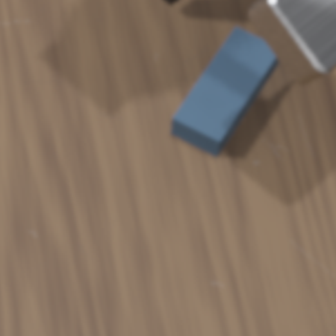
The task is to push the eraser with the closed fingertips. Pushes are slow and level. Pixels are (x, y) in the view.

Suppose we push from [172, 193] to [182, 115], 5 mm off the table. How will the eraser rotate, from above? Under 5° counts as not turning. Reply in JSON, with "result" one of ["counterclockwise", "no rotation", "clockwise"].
{"result": "clockwise"}
